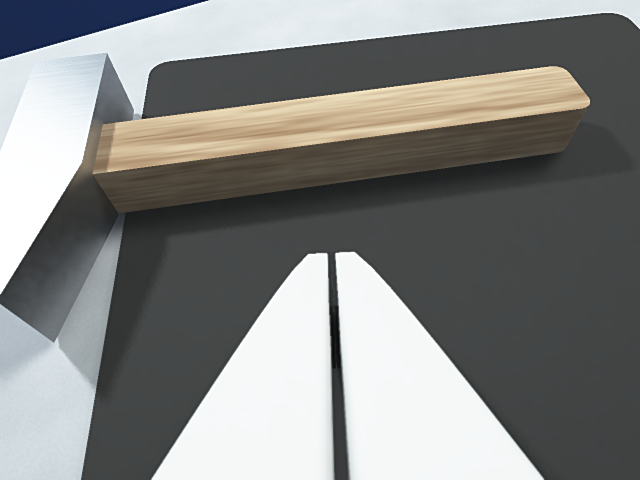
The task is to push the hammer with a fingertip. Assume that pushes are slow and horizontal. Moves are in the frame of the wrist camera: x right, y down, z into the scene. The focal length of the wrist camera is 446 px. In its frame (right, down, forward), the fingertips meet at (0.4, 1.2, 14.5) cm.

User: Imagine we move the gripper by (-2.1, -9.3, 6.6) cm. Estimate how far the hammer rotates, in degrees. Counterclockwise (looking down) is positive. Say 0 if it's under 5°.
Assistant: 39

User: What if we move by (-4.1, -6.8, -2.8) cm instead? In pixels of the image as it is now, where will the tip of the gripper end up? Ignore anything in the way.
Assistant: (177, 26)

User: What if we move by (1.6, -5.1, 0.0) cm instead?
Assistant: (381, 122)
